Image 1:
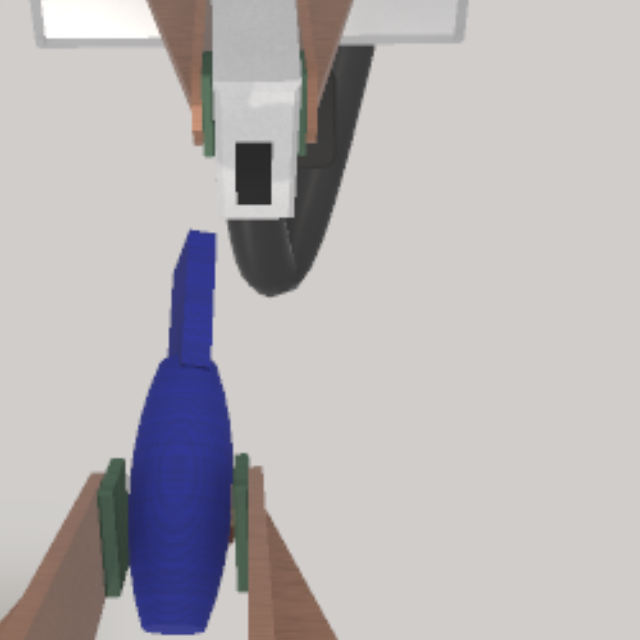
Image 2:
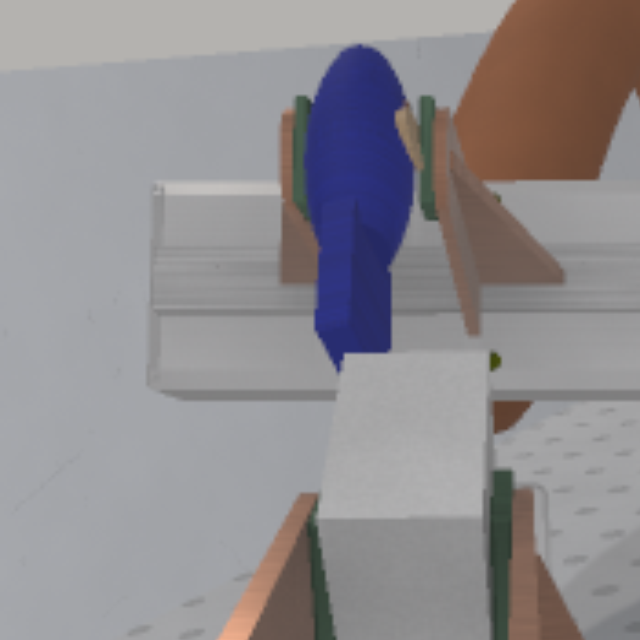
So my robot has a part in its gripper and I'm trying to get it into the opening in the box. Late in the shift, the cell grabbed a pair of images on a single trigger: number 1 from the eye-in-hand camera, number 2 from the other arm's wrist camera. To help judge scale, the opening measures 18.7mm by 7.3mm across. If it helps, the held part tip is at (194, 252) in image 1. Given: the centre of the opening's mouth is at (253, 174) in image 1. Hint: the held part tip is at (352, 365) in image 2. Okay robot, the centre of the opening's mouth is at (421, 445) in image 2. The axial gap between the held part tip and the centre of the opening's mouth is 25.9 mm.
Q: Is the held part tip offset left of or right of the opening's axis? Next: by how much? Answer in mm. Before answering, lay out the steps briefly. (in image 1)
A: Tip at (194, 252), opening at (253, 174)
Gap along the axis ≈ 25.9 mm
Pushed straight in, it lands at (194, 147)
Its miss has a component of 58.8 px left
Scale that way ≈ 4.97 px/mm
Offset = 58.8 / 4.97 = 11.8 mm
=> left, 11.8 mm
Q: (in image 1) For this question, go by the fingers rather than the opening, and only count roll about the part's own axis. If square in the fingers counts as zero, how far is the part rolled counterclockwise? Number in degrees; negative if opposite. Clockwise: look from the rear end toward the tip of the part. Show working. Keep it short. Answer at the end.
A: Across its tip, its midline runs from (181, 250) to (207, 254)
Square in the fingers, that would run from (181, 252) to (207, 252)
So it's rolled about 15° clockwise
=> -15
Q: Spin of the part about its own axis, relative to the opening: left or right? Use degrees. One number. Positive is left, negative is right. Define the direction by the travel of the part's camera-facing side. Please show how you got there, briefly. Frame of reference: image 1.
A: Across its tip, its midline runs from (181, 250) to (207, 254)
Matched to the opening, that would run from (181, 251) to (207, 252)
So it's rolled about 14° right
=> -14
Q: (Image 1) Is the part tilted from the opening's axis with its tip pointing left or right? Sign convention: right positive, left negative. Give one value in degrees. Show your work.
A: Tip at (194, 252)
50 mm back along its center line: (179, 516)
If it were straight, that would be at (194, 501)
The difference has a component of 16.5 px left
At about 6.16 px/mm, that's 16.5 / 6.16 = 2.7 mm
Its rear end leans asin(2.7 / 50) = 3° that way, so its tip points right
=> 3
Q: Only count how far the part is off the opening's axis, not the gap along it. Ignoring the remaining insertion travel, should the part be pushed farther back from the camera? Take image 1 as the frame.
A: Yes.
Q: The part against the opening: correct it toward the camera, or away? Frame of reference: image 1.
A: away
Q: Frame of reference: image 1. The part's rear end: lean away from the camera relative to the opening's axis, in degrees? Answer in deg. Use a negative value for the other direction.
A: 9
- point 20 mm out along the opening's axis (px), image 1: (256, 252)
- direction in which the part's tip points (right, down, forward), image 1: [0.03, -0.93, 0.37]
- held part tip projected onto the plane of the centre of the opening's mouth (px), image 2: (332, 495)
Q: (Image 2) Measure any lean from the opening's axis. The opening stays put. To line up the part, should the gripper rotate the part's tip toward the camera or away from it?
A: Rotate the tip 8° toward the camera.
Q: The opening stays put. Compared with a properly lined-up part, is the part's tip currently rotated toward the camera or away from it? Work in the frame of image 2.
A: The tip is rotated 8° away from the camera.
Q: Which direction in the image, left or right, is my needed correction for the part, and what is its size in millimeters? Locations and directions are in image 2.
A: Right, 10.1 mm
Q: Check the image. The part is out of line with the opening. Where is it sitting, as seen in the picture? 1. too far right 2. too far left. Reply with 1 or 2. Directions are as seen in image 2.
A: 2
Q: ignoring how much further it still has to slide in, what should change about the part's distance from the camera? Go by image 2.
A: make it closer
